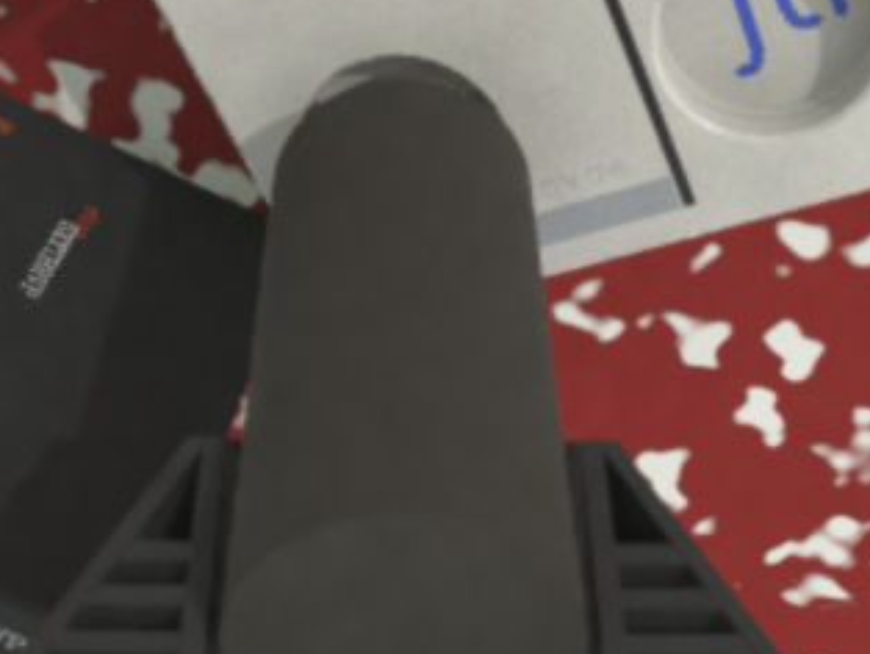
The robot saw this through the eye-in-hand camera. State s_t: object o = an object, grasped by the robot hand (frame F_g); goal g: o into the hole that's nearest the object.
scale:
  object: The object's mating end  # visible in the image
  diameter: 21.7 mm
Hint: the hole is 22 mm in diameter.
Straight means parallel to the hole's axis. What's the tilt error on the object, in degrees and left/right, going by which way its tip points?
9.5° left
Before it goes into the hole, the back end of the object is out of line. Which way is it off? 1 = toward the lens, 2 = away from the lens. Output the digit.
1
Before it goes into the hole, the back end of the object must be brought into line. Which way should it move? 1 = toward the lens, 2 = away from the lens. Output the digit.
2
